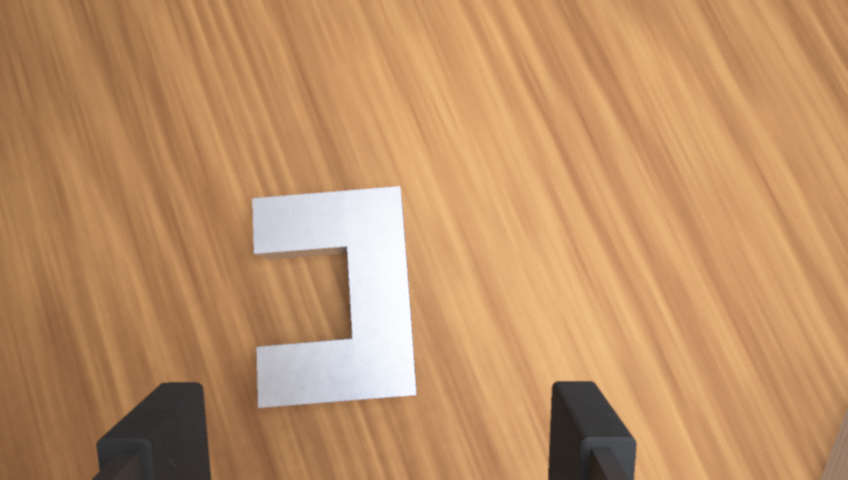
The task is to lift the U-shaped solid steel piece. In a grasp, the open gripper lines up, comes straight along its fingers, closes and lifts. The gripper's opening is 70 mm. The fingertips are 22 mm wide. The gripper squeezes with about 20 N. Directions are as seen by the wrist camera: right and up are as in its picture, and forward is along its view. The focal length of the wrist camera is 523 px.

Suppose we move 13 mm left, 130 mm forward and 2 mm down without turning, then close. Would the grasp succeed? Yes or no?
No

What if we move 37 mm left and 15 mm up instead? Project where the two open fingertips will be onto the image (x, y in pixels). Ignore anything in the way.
(28, 363) and (367, 362)

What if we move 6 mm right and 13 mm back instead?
(214, 465) and (602, 464)

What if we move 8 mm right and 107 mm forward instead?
(336, 339) and (507, 338)

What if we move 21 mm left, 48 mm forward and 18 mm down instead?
(203, 438) and (439, 438)

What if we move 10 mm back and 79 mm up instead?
(186, 33) and (562, 31)

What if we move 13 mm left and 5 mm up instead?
(147, 413) and (487, 412)
